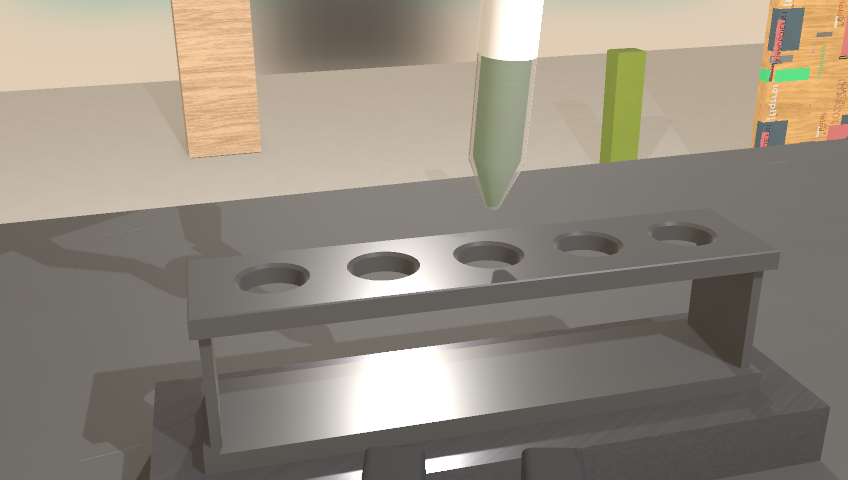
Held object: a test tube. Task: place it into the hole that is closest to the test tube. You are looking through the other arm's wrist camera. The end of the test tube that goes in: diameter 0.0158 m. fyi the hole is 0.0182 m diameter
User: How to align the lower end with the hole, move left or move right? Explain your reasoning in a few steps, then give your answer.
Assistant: Lower end at (492, 207), hole at (488, 254)
Gap along the axis ≈ 11.9 mm
Pushed straight in, it lands at (491, 246)
Its miss has a component of 2.3 px right
Scale that way ≈ 3.5 px/mm
Offset = 2.3 / 3.5 = 0.7 mm
Answer: left
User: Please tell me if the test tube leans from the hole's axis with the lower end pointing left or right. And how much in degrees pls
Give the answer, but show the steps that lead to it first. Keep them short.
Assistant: Lower end at (492, 207)
50 mm back along its center line: (509, 30)
If it were straight, that would be at (495, 28)
The difference has a component of 13.5 px right
At about 3.84 px/mm, that's 13.5 / 3.84 = 3.5 mm
Its tail end leans asin(3.5 / 50) = 4° that way, so its lower end points left
Answer: 4° left
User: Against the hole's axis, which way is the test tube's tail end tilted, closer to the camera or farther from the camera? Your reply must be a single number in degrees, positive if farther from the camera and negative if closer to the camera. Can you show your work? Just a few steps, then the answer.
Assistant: Lower end at (492, 207)
50 mm back along its center line: (509, 30)
If it were straight, that would be at (495, 28)
The difference has a component of 1.5 px closer to the camera
At about 0.55 px/mm, that's 1.5 / 0.55 = 2.7 mm
Its tail end leans asin(2.7 / 50) = 3° that way, so its lower end points farther from the camera
Answer: -3
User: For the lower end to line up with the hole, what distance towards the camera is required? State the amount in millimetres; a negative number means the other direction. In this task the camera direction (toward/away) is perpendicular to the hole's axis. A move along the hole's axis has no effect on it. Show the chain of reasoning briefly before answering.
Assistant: Lower end at (492, 207), hole at (488, 254)
Gap along the axis ≈ 11.9 mm
Pushed straight in, it lands at (491, 246)
Its miss has a component of 8.1 px farther from the camera
Scale that way ≈ 1.32 px/mm
Offset = 8.1 / 1.32 = 6.1 mm
Answer: +6.1
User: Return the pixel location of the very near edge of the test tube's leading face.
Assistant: (491, 210)
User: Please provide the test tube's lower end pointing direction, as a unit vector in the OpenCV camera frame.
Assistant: [-0.06, 0.90, 0.42]
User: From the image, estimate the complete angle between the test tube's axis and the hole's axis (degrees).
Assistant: 5
